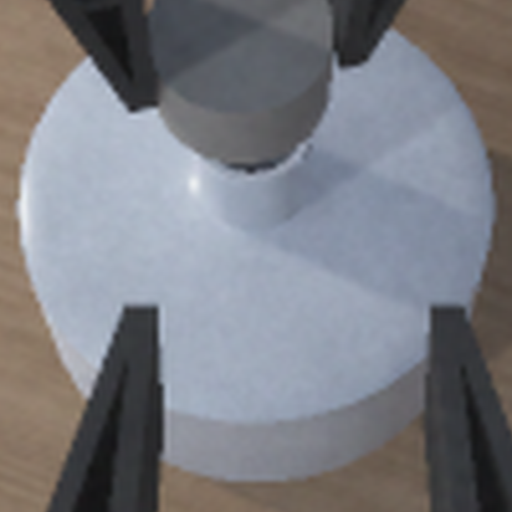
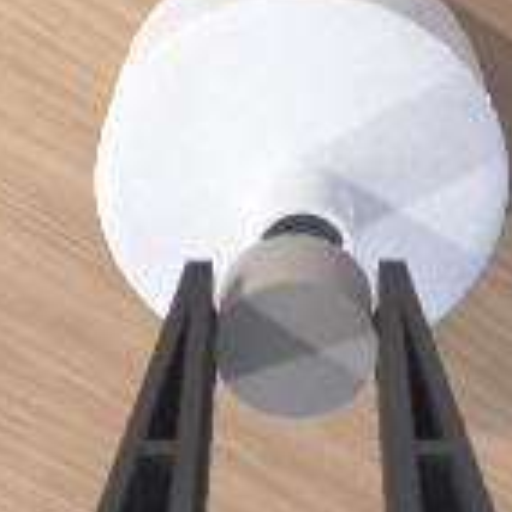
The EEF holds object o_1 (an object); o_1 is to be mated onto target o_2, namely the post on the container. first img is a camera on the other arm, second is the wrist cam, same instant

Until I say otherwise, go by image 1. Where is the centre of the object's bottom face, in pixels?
(242, 85)
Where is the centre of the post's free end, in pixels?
(251, 127)
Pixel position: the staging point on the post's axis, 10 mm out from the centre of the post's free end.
(249, 82)
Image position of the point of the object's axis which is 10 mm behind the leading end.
(239, 36)
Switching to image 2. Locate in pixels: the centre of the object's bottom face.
(295, 301)
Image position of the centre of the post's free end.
(302, 252)
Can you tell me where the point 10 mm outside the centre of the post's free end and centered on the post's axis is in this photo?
(303, 291)
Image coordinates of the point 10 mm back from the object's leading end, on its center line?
(295, 346)
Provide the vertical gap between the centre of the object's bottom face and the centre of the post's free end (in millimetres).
11.0 mm
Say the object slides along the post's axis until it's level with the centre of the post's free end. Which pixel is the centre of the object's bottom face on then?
(295, 257)
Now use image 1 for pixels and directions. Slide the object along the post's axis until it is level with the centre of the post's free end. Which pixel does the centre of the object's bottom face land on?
(245, 134)
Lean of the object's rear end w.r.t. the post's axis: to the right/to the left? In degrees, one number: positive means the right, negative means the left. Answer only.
+0.2
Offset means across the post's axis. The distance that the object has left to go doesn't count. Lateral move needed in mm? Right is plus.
0.8 mm
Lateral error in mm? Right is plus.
-0.8 mm
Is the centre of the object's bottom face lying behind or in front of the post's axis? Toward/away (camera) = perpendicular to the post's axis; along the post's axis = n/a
In front
